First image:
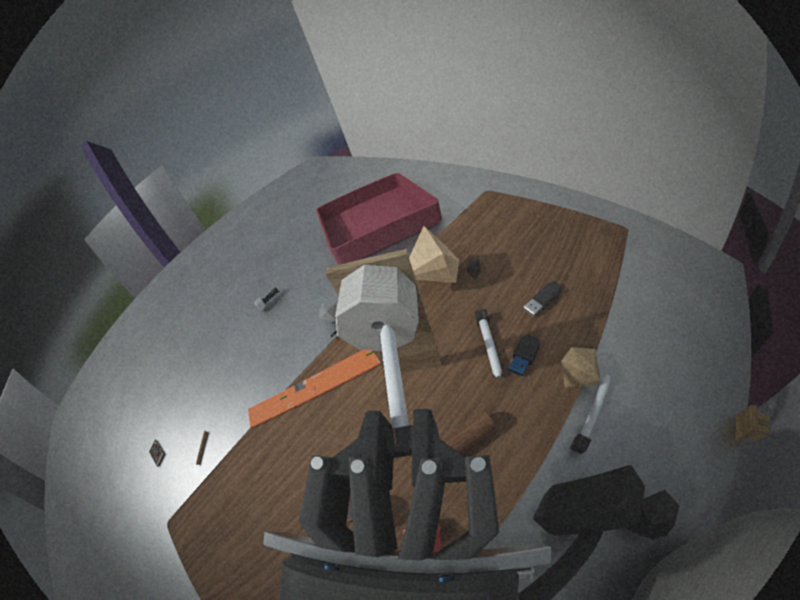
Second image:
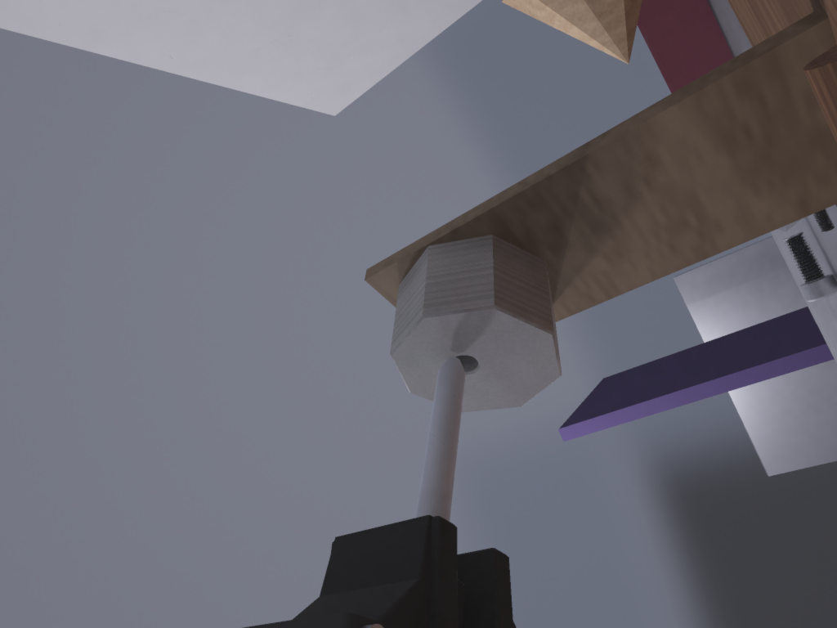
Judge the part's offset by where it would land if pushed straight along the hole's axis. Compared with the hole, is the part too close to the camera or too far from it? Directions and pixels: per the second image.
Too close
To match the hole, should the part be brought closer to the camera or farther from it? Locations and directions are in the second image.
Farther
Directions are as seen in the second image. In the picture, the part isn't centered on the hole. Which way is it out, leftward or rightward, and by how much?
Leftward, 2.7 mm
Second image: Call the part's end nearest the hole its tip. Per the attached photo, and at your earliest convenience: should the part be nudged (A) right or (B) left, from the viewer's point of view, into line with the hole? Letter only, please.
A
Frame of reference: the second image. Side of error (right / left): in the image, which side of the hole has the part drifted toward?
Left
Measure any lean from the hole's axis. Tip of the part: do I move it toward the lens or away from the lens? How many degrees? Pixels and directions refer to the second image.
Toward the lens, 6°
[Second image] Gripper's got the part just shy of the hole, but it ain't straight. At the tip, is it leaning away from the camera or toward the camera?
Away
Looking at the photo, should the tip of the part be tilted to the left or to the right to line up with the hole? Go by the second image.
To the left.
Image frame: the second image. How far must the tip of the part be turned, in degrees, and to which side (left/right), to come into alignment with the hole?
4 degrees, left
